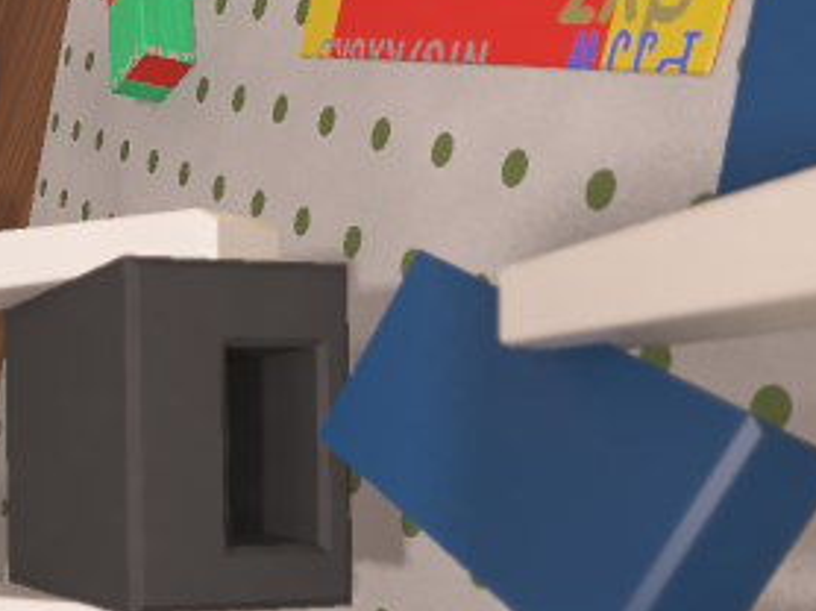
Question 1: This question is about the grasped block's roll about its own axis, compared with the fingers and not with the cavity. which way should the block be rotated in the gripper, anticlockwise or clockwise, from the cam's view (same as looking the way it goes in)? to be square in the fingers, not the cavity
anticlockwise
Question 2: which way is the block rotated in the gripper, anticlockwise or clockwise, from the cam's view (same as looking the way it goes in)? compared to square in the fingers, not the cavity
clockwise
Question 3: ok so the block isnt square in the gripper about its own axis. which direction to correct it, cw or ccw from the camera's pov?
ccw
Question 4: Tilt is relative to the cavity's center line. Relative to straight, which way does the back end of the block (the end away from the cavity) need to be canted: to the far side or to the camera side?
Far side
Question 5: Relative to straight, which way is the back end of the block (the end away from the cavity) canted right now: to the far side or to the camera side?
Camera side
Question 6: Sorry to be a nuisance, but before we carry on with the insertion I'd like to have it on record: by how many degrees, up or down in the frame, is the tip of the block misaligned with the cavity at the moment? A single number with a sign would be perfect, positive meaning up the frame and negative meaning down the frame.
+22°
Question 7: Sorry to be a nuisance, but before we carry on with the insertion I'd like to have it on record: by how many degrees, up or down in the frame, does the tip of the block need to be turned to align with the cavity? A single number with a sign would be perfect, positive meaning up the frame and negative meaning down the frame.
-22°
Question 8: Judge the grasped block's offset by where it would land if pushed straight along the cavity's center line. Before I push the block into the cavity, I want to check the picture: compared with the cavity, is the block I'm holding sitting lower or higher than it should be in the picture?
higher
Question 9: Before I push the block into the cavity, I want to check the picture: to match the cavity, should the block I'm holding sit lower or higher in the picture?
lower
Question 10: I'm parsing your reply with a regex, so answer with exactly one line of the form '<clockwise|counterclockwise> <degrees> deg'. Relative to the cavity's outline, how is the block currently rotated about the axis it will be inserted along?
clockwise 21 deg
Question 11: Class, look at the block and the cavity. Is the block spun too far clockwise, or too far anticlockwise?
clockwise
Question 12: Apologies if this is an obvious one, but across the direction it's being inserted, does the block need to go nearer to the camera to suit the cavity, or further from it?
nearer
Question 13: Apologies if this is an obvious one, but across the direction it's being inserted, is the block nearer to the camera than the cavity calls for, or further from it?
further
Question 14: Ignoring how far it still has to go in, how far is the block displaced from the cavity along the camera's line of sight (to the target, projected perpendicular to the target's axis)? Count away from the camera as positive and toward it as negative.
+6.9 mm
